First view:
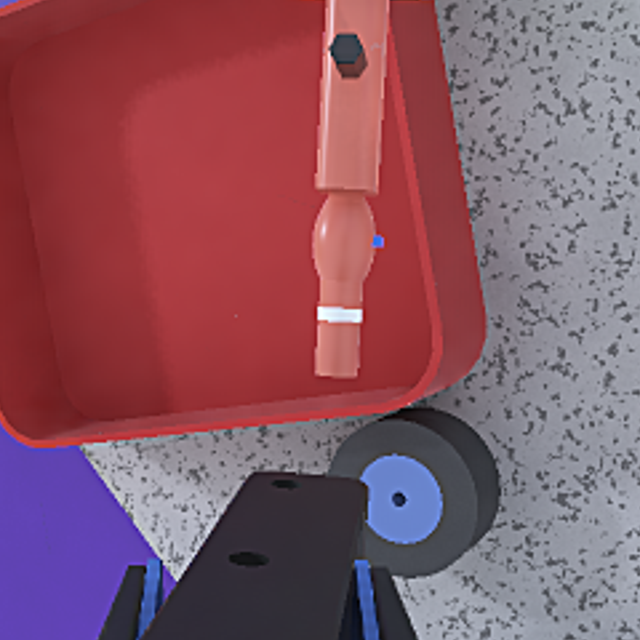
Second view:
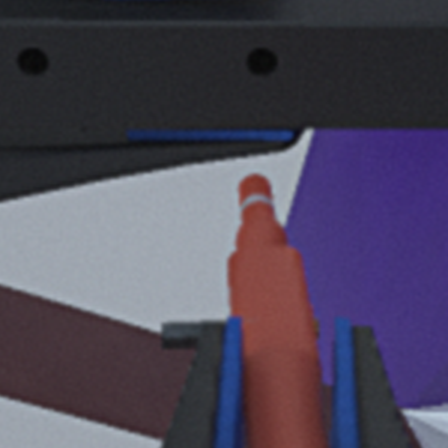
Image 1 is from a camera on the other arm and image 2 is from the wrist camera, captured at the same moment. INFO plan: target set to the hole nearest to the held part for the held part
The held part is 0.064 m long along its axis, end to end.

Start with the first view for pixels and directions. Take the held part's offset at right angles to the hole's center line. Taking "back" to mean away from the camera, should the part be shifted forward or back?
back
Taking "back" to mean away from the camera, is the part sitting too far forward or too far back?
too far forward
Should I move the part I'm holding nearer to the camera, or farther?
I should move it farther.
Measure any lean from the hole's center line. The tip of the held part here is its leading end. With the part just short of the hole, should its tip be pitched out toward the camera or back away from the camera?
Back away from the camera
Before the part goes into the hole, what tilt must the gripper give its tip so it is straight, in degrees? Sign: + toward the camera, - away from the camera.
-4.0°
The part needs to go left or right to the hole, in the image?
Left
